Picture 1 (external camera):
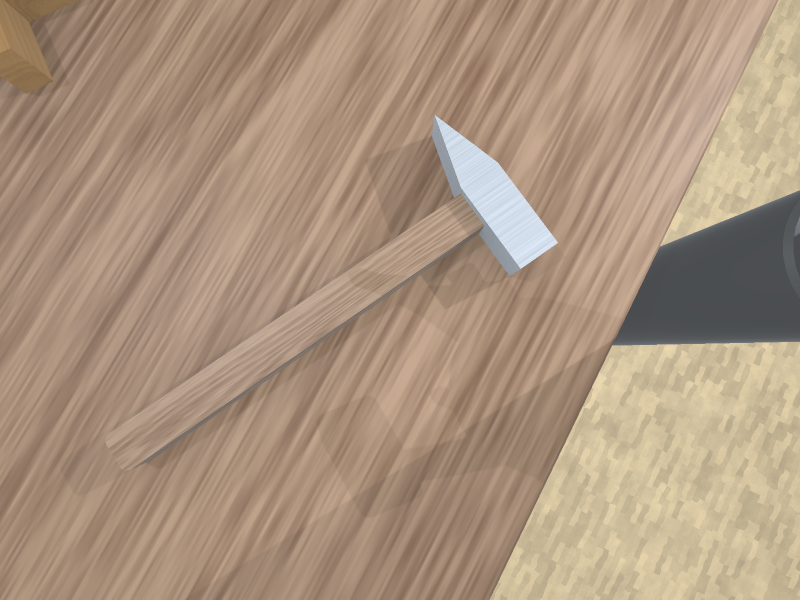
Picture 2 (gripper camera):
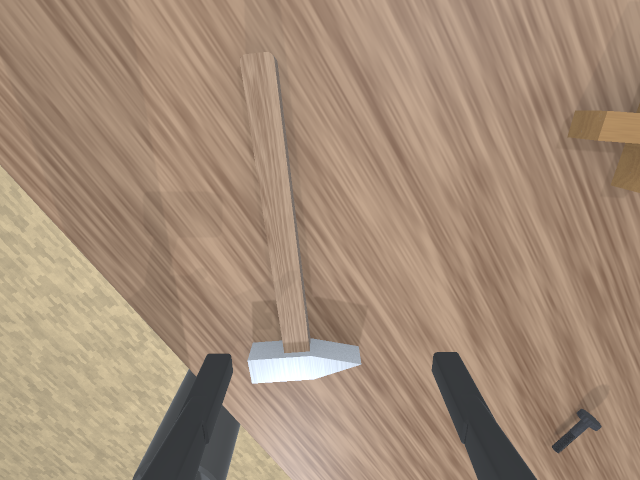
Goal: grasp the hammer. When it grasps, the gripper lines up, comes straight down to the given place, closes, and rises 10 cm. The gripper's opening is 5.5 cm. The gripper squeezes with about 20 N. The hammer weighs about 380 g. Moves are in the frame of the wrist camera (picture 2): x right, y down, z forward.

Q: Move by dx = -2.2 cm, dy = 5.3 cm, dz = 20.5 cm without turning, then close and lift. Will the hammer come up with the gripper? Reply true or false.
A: true

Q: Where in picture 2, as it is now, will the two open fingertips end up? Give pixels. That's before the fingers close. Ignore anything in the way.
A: [265, 341] and [330, 341]

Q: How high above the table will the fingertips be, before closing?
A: 1.0 cm
